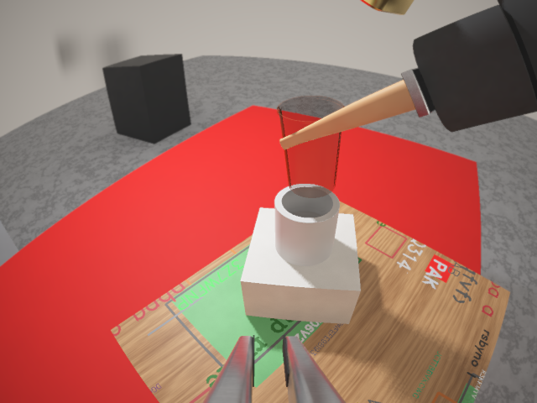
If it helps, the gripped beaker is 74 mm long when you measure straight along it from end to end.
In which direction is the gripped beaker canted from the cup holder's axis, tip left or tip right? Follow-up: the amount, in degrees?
3° right
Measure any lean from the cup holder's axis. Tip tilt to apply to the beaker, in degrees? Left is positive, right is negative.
+3°
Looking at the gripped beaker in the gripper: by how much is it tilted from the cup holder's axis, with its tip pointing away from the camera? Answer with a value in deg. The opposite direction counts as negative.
4
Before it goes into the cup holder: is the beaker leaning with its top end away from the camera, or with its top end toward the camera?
toward
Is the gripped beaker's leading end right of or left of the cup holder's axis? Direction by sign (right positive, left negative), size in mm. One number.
3
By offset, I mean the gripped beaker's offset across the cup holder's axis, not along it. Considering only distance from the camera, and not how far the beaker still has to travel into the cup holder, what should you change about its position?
Move it closer to the camera
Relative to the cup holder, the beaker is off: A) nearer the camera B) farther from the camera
B
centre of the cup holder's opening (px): (307, 201)
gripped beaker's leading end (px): (312, 182)
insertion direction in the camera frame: [0.01, 0.79, 0.61]
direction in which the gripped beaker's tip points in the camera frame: [0.08, 0.74, 0.66]
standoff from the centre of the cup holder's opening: 13 mm
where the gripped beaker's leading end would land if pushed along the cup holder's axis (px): (311, 194)
